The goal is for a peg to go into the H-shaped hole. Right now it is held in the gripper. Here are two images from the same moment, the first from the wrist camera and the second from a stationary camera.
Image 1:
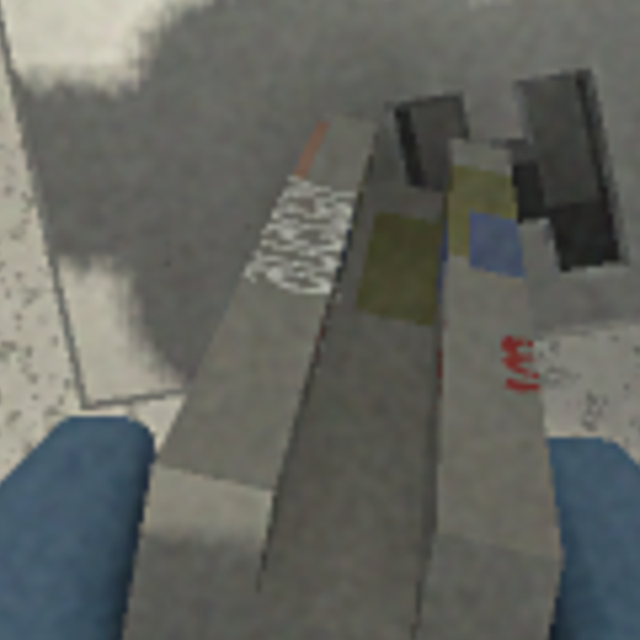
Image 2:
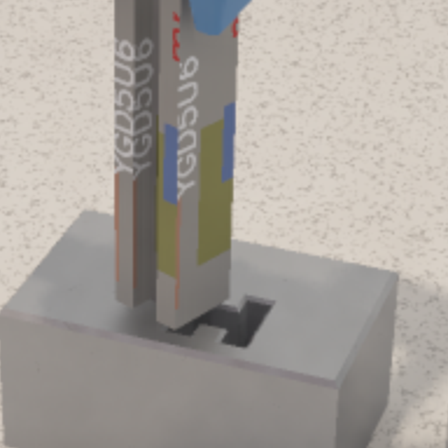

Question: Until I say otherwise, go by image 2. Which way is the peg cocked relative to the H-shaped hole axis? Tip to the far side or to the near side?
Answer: near side
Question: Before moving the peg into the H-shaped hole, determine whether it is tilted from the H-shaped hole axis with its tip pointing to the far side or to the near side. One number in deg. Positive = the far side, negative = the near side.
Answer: -2
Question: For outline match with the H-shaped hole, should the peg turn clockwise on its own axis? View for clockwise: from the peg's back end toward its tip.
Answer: no
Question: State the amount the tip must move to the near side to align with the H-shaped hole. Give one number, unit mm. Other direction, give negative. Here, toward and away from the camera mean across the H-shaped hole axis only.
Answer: 3
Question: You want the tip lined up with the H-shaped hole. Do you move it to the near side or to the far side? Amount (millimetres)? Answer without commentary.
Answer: 3 mm to the near side
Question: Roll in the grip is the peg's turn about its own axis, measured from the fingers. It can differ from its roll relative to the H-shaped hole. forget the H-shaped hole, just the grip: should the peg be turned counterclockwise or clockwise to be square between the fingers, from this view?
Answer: counterclockwise
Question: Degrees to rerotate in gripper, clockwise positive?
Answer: -9°
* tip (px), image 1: [397, 220]
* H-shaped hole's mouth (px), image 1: [507, 188]
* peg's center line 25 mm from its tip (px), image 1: [388, 277]
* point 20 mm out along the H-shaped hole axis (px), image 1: [513, 234]
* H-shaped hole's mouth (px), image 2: [219, 315]
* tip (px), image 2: [172, 299]
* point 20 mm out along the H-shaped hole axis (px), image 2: [220, 248]
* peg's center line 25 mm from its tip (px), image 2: [173, 213]
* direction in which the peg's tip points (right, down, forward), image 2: [-0.02, 0.85, 0.53]
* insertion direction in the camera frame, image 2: [-0.01, 0.83, 0.55]
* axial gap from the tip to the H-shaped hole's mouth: 3 mm
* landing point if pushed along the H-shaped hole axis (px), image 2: [172, 307]
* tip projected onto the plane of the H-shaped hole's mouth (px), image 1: [398, 214]
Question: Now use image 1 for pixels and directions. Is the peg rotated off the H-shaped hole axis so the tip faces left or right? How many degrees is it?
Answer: 0 degrees
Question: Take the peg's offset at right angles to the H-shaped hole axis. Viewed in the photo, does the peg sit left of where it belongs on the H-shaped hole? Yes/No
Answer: Yes
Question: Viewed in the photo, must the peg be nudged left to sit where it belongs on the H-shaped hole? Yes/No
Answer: No
